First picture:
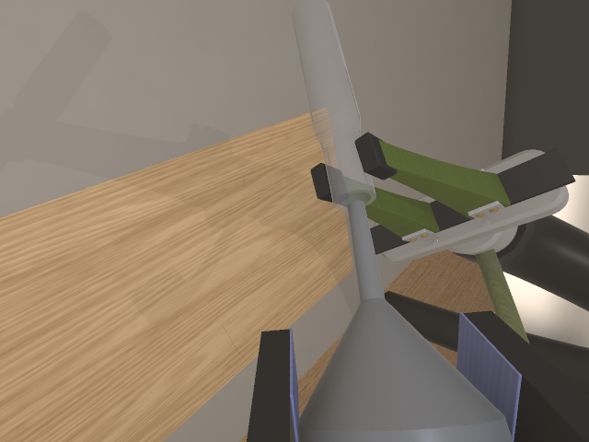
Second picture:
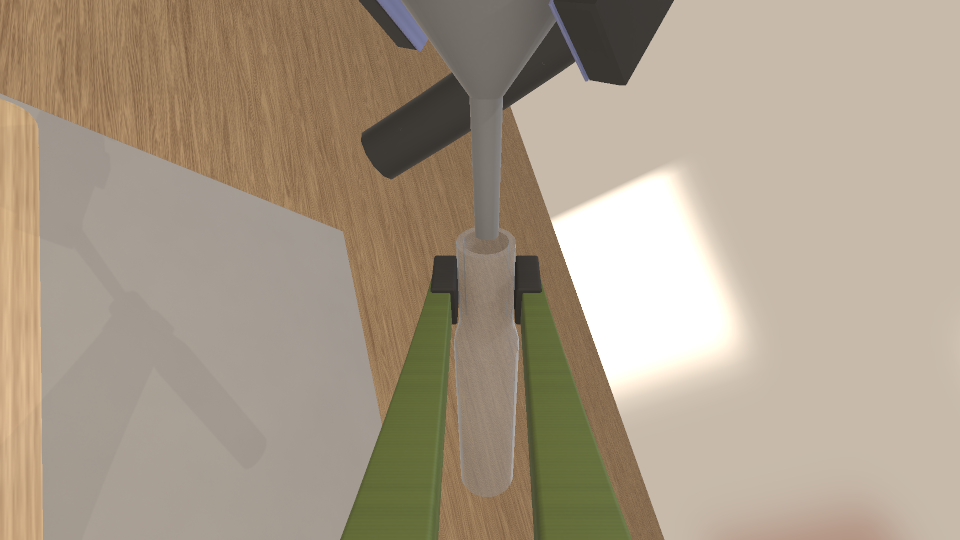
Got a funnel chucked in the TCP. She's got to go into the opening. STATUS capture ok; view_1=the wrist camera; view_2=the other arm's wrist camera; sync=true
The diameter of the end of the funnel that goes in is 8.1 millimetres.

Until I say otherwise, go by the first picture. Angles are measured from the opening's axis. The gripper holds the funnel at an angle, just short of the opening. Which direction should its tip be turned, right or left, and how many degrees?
Left, 3 degrees

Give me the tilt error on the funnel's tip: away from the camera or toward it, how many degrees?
Away from the camera, 5°

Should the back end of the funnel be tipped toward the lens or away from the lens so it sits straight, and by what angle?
Away from the lens, 5°
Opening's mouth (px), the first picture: [354, 200]
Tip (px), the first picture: [355, 204]
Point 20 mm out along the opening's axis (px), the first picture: [366, 249]
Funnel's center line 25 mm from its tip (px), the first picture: [366, 266]
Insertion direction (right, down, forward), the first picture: [-0.13, -0.90, 0.41]
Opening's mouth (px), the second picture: [486, 241]
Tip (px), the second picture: [486, 235]
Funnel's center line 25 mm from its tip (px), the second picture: [486, 145]
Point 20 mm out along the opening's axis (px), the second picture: [485, 175]
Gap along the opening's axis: 2.0 mm
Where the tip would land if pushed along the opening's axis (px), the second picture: [486, 241]
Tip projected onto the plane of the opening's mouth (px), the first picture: [354, 200]
